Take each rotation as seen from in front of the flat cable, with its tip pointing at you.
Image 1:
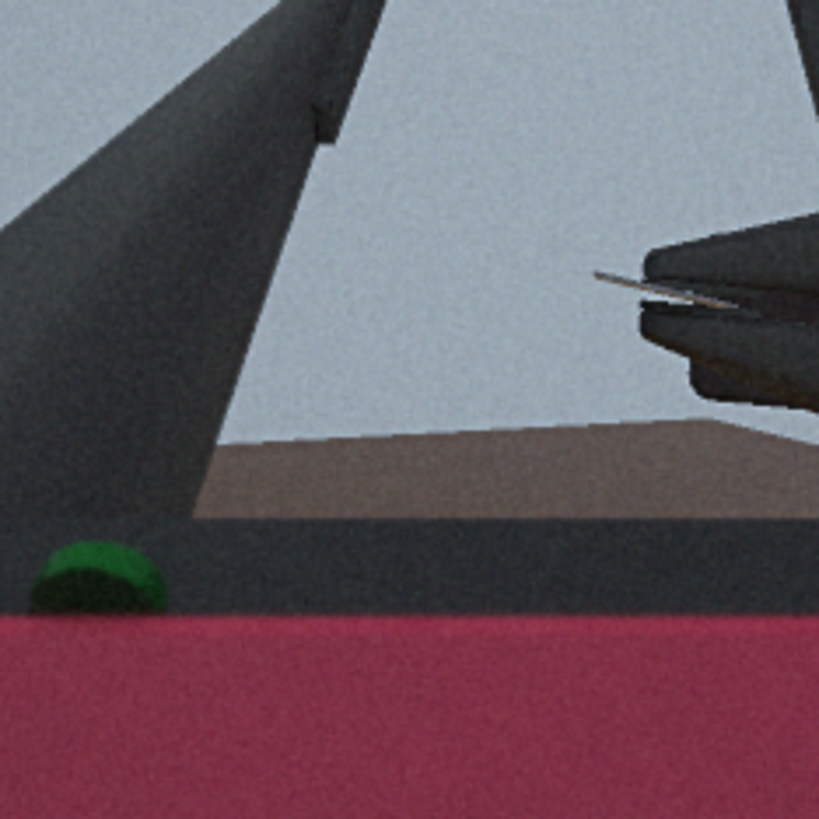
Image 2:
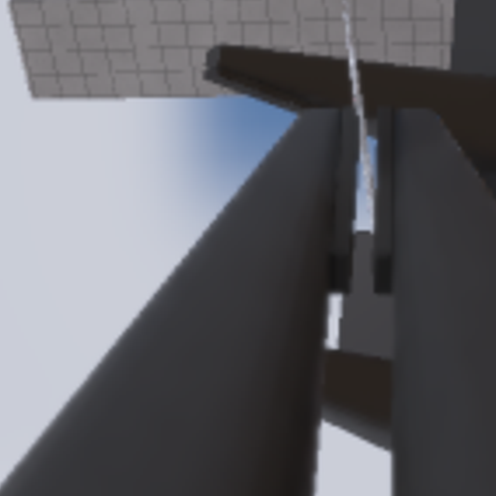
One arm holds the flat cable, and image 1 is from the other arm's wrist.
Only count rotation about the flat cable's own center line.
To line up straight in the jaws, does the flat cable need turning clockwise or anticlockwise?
anticlockwise
